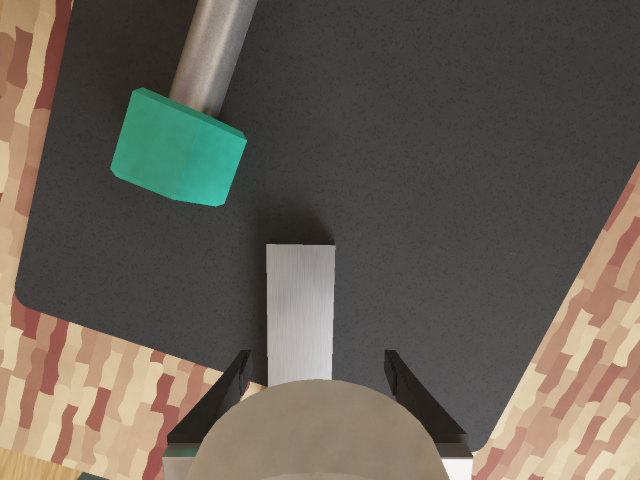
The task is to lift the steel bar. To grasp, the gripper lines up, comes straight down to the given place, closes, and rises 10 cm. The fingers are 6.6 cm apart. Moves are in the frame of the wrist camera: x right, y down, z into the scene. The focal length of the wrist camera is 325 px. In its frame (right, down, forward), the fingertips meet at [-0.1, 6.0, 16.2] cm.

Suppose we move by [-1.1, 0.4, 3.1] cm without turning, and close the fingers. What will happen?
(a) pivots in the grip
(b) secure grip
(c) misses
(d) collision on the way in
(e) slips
c
